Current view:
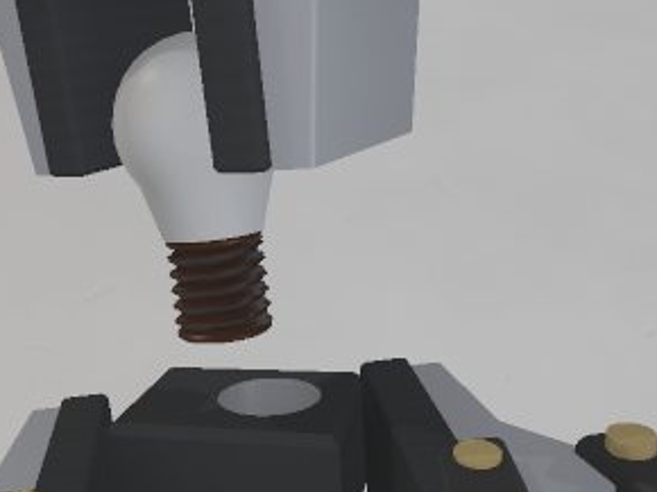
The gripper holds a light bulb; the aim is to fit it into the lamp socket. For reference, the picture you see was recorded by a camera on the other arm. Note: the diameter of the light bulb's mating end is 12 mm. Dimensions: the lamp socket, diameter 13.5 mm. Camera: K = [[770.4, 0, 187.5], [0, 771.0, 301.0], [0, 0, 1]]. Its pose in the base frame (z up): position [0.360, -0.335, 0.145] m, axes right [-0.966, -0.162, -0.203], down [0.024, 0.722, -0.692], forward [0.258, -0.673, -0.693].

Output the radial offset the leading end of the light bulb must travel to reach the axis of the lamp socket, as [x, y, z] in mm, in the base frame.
[-3.8, -5.4, -3.4]
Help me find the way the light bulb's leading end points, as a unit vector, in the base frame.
[-0.05, 0.54, -0.84]
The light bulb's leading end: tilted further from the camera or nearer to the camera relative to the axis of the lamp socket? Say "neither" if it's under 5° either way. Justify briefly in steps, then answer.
If it were straight, the light bulb would be seen about 74° from end-on
It's seen about 76° from end-on
Its back end leans 76 - 74 = 2° further from the camera, so its leading end points nearer to the camera
Final answer: neither
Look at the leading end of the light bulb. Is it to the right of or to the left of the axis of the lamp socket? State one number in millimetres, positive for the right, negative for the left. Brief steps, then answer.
Leading end at x=225, y=331, lamp socket at x=269, y=395
Gap along the axis ≈ 10.8 mm
Pushed straight in, it lands at x=231, y=414
Its miss has a component of 38.6 px to the left
Scale that way ≈ 7.81 px/mm
Offset = 38.6 / 7.81 = 4.9 mm
Final answer: -4.9
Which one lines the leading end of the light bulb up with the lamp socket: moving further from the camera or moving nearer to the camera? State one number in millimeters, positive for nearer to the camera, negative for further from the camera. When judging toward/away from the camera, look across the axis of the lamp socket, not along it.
-5.5
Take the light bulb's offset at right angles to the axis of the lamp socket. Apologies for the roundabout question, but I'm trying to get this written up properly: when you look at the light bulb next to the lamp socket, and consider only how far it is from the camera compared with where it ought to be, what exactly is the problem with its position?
It's too close to the camera
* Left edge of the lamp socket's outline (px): x=217, y=398
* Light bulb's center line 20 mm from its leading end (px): x=204, y=166
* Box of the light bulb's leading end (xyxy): [178, 319, 271, 344]
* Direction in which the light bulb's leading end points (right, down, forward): [0.13, 0.97, 0.20]
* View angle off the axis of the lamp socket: 69°
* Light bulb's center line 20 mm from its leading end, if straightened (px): x=211, y=165
